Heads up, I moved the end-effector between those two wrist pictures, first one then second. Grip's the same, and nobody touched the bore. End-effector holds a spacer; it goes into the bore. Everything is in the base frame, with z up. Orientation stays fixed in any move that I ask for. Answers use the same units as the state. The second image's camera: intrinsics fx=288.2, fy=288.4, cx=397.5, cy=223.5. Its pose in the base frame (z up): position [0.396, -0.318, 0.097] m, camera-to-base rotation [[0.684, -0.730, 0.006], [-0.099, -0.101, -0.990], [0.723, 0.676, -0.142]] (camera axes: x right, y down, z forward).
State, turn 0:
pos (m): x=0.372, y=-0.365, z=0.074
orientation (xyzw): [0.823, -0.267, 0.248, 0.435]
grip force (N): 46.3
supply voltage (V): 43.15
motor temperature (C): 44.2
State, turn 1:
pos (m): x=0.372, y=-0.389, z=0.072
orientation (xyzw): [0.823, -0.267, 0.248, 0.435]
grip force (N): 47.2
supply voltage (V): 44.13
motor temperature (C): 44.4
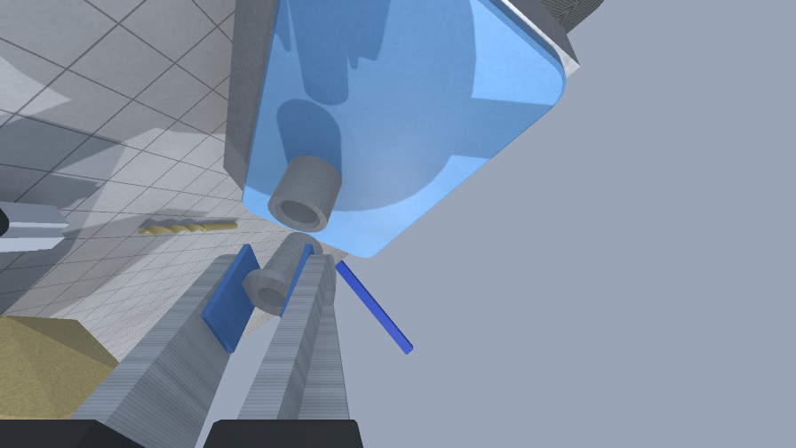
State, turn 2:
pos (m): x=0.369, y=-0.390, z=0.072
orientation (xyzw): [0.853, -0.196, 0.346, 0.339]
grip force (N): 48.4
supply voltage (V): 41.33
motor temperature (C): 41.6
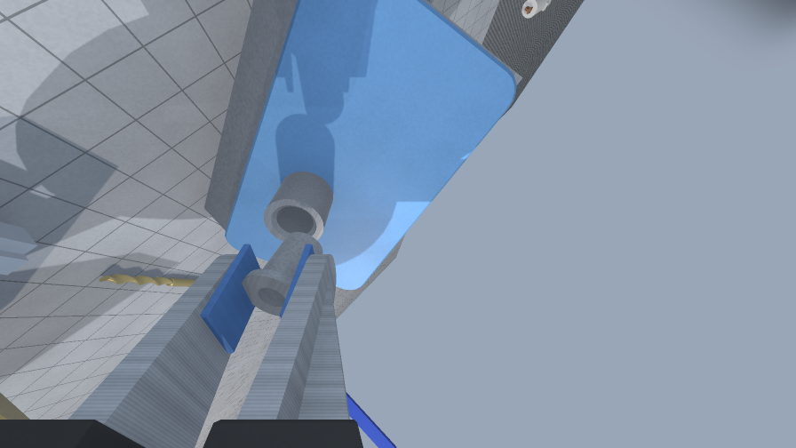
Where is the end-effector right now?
x=0.369, y=-0.390, z=0.072
